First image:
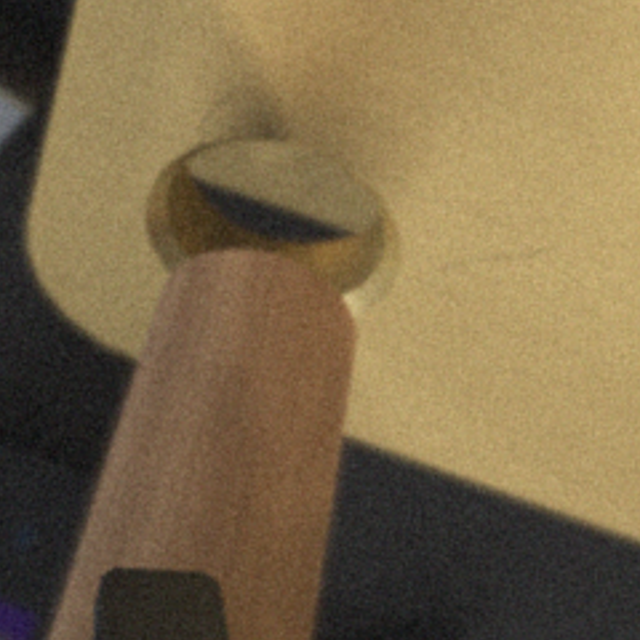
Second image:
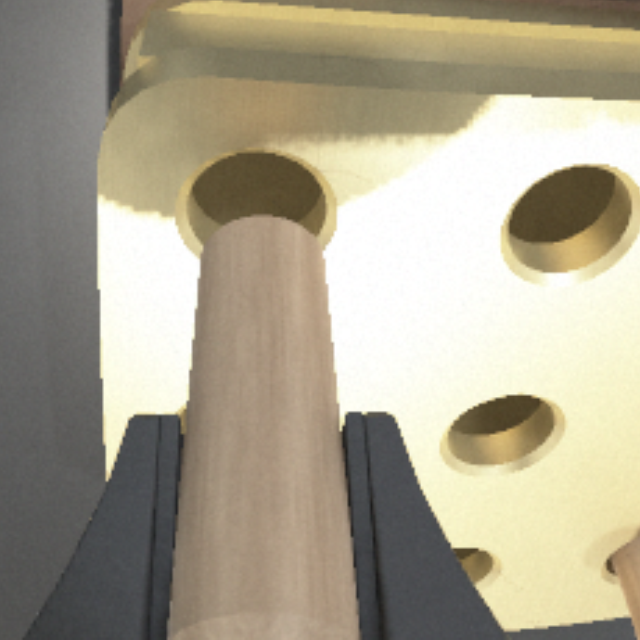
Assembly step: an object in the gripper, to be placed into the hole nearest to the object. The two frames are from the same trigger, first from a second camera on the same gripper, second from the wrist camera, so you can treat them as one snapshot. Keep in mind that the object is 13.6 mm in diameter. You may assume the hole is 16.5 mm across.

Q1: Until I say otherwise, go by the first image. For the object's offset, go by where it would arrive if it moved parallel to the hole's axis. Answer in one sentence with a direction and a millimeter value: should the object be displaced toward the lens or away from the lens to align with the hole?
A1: It should be displaced 1 mm away from the lens.
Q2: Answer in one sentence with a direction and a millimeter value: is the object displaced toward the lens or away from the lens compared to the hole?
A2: It is displaced 1 mm toward the lens.
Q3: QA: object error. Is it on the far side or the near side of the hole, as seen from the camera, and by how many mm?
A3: Near side, 1 mm
